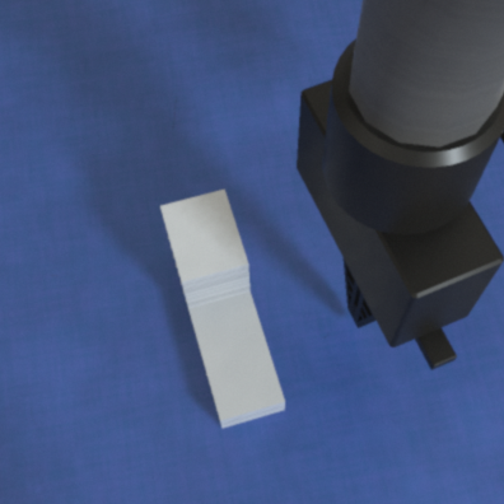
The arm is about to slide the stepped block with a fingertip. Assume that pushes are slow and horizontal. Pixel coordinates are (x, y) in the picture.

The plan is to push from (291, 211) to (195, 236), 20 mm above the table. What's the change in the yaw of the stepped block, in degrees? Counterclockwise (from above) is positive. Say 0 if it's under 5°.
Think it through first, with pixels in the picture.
In the picture, it goes mostly left.
The center of mass is at (216, 289).
The push's line passes above the center of mass.
Pushing left, above the center of mass, turns it counterclockwise.
Answer: 20
